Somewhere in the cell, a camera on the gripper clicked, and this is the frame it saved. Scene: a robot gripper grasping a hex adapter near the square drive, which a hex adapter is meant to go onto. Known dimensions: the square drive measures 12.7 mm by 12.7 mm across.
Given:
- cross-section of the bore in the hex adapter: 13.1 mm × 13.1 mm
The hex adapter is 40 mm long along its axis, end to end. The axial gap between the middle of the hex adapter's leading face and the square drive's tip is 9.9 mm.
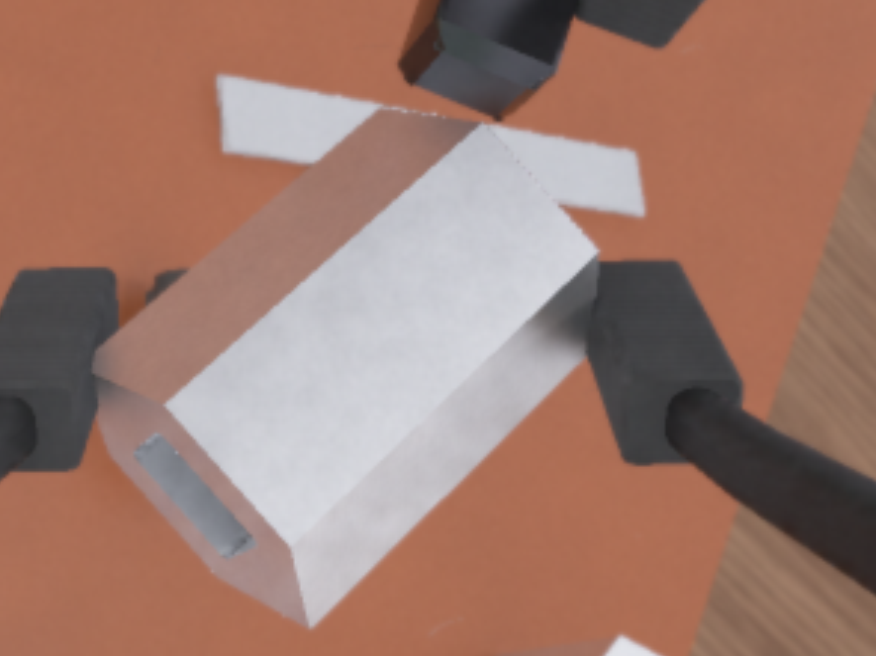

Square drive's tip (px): [469, 86]
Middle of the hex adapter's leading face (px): [489, 225]
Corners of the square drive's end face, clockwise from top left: [436, 44], [539, 87], [500, 125], [402, 84]
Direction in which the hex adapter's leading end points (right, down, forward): [0.70, -0.61, 0.37]
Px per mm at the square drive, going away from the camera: 4.7
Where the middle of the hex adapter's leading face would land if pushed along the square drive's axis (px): [516, 136]
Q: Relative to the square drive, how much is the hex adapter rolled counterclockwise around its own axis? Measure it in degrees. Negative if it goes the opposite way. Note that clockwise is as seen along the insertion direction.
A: -1.1
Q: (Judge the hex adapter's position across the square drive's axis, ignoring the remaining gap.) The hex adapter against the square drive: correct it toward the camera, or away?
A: toward the camera
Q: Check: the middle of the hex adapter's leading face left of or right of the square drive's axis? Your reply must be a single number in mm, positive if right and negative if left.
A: 6
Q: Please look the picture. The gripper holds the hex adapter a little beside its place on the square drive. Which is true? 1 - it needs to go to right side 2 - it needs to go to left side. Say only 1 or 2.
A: 2
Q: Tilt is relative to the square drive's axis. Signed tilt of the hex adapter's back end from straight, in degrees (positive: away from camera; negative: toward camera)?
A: -7.1°
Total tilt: 28.0°
